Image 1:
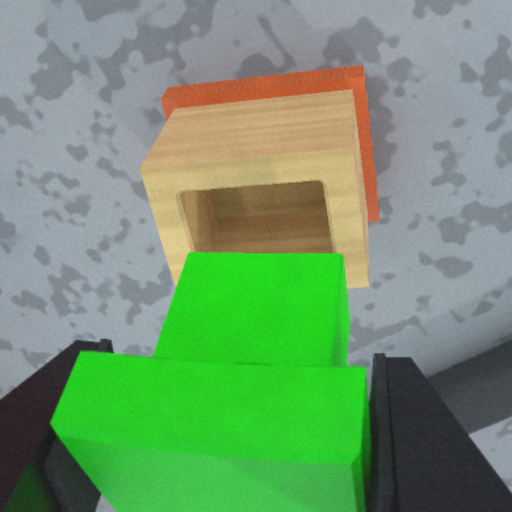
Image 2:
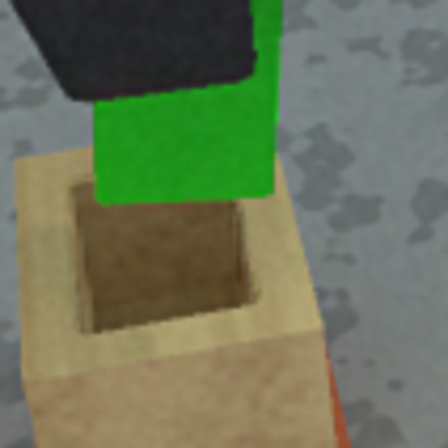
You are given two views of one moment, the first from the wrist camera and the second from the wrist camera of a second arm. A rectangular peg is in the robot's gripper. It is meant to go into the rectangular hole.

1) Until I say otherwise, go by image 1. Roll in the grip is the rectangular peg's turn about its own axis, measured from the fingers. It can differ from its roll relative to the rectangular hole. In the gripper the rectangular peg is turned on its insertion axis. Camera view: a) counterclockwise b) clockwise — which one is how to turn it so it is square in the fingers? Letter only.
b

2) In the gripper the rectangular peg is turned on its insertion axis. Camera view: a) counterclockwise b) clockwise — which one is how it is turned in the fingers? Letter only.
a

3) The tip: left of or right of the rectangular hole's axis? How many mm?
right, 5 mm

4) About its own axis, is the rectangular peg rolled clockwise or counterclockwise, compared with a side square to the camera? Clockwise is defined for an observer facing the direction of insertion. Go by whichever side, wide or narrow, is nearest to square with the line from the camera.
counterclockwise

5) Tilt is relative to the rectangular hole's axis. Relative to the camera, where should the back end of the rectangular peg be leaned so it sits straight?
Toward the camera

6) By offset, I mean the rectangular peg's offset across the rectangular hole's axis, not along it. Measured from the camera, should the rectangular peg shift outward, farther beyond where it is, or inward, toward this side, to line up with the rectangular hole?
Inward

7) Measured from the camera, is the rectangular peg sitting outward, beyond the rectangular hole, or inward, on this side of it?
Outward

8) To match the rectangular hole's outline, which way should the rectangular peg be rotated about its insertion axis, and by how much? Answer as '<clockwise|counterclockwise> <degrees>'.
counterclockwise 3

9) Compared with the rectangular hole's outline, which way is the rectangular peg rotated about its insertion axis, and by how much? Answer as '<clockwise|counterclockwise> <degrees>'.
clockwise 3

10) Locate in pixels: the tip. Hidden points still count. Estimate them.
(271, 287)

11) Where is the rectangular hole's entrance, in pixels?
(257, 230)

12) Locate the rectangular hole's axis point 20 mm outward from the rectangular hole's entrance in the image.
(241, 299)

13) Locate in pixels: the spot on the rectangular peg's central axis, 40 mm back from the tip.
(229, 492)

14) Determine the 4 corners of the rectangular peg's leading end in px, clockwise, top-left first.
(194, 252), (338, 253), (345, 318), (213, 315)

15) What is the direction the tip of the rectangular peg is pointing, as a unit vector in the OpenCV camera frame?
[0.11, -0.54, 0.84]

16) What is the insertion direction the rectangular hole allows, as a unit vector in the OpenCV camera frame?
[0.07, -0.42, 0.91]

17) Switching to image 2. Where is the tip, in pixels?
(178, 128)

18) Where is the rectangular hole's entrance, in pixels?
(157, 237)

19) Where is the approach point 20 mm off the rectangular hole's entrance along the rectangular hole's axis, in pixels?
(131, 91)

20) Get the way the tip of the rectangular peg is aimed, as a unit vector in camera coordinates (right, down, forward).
[-0.08, 0.81, 0.58]

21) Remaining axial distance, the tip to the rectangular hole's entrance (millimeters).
12 mm

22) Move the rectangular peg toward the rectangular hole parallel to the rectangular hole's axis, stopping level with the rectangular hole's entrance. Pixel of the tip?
(191, 212)

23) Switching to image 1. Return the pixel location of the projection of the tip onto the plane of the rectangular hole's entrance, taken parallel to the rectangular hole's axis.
(278, 247)

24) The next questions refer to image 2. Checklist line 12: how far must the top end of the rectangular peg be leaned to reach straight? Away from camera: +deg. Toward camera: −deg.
4°

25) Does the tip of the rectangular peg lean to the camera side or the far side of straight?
It leans to the far side, by 4°.
